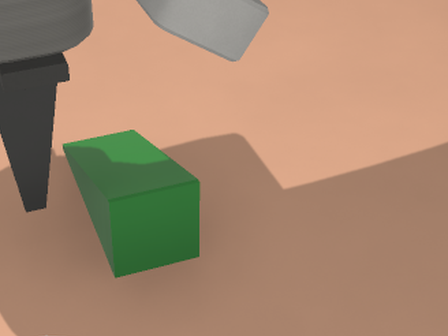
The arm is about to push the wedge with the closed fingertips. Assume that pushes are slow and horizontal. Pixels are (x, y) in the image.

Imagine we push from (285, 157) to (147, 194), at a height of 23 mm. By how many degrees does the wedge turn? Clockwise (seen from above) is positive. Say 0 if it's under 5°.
18
